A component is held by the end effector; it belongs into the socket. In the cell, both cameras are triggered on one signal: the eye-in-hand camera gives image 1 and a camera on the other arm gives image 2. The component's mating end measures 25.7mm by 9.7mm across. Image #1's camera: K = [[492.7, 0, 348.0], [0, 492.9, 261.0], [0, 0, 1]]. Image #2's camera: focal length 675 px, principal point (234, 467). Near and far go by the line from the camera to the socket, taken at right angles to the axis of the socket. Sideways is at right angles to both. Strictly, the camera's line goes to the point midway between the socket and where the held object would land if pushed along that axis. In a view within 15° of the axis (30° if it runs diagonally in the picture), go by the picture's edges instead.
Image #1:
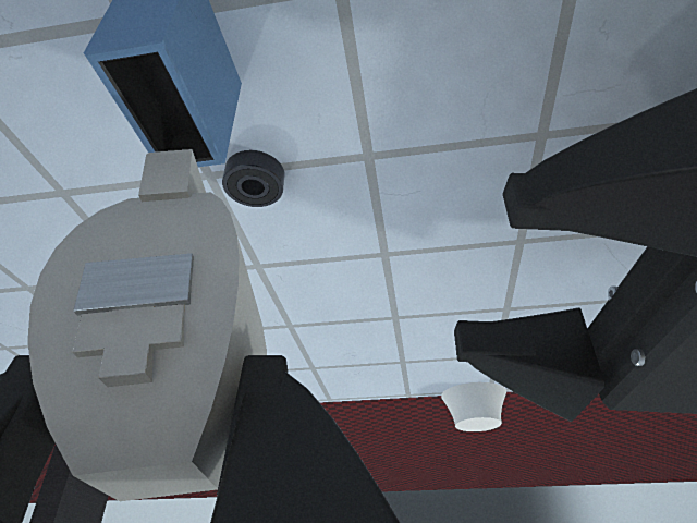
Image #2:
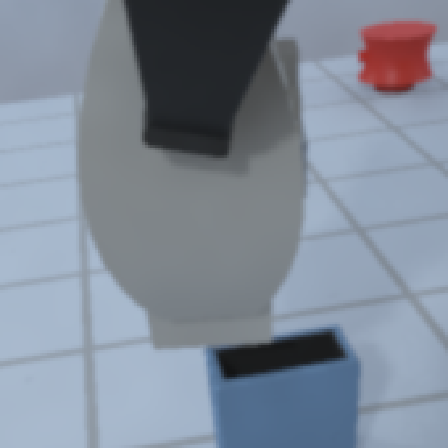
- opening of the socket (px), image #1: (161, 115)
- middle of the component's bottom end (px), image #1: (185, 190)
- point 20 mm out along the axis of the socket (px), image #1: (139, 179)
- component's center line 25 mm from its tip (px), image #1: (175, 276)
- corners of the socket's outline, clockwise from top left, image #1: (101, 63), (156, 54), (211, 158), (165, 164)
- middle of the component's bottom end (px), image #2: (212, 332)
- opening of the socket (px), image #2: (280, 354)
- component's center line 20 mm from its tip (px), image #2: (204, 251)
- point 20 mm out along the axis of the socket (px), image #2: (276, 274)
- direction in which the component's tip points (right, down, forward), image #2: [0.06, 0.64, 0.76]
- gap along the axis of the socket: 9.1 mm
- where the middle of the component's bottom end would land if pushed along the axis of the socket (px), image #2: (217, 367)
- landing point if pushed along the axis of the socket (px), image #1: (192, 164)

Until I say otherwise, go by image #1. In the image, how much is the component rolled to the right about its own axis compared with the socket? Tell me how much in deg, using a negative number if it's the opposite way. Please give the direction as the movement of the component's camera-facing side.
10

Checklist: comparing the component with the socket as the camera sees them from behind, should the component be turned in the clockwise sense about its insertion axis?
No

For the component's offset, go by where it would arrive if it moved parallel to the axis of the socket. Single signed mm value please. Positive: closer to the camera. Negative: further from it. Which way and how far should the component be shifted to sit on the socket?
11.5

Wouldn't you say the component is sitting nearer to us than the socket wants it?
No

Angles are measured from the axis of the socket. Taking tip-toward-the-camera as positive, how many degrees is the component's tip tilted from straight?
-4 degrees

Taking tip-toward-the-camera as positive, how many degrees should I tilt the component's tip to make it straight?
4 degrees

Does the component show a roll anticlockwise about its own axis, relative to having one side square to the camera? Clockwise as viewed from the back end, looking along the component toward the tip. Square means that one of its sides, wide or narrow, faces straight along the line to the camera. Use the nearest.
yes

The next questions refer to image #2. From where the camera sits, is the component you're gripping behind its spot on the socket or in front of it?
In front

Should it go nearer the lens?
No

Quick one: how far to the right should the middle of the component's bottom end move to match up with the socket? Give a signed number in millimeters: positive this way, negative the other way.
14.6

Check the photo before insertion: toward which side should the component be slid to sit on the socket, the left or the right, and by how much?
The right, 14.6 mm
